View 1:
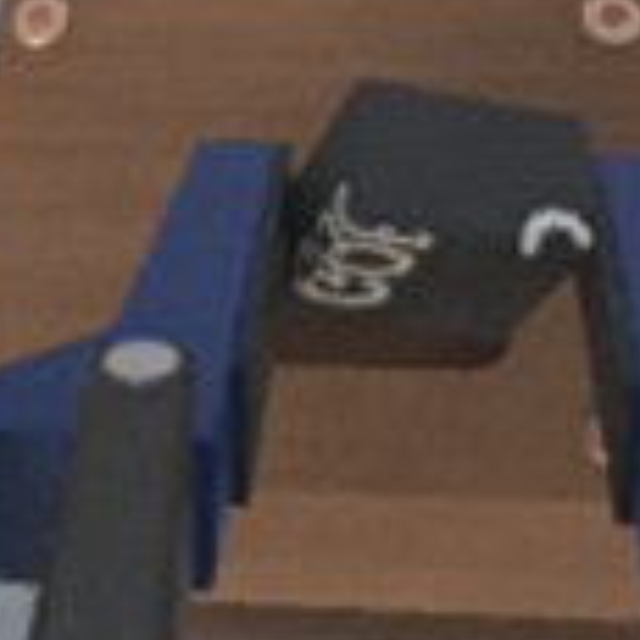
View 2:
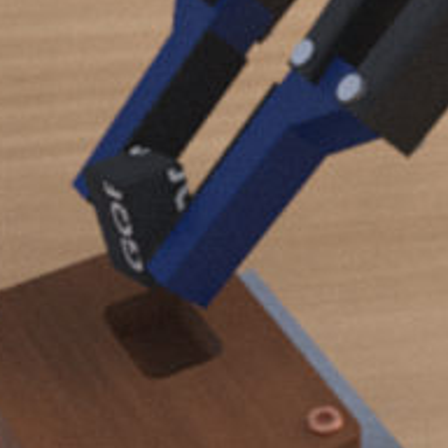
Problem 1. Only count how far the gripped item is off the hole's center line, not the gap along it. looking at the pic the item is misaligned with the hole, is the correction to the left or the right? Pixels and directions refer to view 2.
to the left
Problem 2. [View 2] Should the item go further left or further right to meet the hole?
left
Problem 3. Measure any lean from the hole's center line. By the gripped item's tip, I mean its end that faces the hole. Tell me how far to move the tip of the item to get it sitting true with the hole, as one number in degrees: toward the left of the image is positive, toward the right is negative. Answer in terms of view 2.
7°
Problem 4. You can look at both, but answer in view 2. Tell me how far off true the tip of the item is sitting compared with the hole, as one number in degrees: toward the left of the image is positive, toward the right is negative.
-7°
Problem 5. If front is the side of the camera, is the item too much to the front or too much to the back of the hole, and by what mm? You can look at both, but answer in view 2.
Too much to the back, 3 mm.
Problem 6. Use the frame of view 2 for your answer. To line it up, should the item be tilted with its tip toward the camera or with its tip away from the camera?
Tilt it 22° with its tip away from the camera.
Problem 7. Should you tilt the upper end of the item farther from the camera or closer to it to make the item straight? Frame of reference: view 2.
closer
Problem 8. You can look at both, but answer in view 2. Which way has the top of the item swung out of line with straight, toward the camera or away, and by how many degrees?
Away from the camera, 22°
